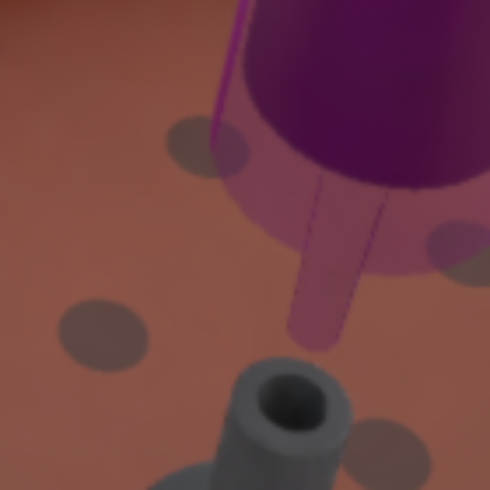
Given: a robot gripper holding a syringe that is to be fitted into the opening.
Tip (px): [313, 331]
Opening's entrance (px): [292, 402]
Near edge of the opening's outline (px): [285, 430]
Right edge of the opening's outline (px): [328, 414]
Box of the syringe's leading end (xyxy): [287, 310, 338, 352]
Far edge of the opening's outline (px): [300, 375]
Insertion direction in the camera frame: [-0.14, 0.82, 0.56]
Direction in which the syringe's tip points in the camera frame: [-0.14, 0.82, 0.56]
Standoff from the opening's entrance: 8.7 mm
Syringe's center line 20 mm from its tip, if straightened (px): [362, 155]
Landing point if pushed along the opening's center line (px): [292, 402]
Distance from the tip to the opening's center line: 0.0 mm
